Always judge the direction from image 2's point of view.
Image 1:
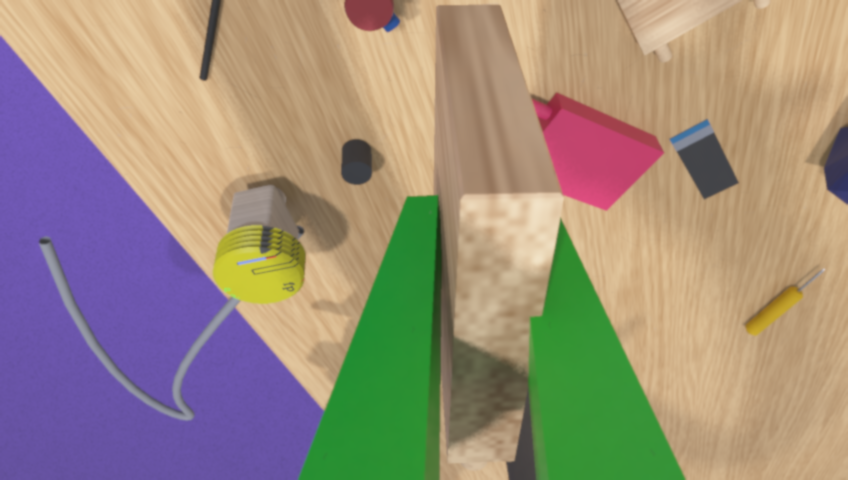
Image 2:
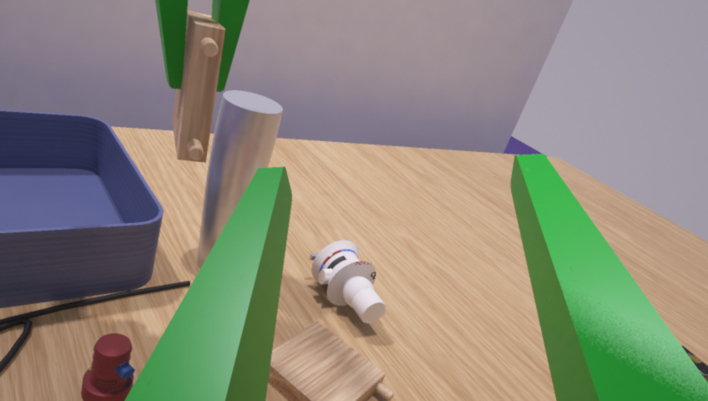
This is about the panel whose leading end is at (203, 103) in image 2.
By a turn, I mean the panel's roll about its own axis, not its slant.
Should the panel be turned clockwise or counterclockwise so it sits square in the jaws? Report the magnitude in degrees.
4° counterclockwise
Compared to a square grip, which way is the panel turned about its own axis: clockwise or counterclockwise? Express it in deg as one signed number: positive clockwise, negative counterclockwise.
4
